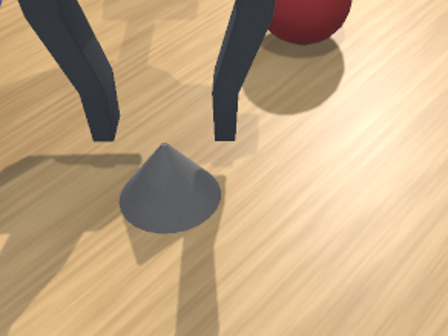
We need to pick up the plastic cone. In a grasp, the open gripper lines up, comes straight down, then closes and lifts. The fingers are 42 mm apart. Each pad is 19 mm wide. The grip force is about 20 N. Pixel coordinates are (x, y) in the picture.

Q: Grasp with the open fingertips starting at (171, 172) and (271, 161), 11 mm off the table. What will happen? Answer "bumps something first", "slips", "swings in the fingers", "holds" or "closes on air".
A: bumps something first
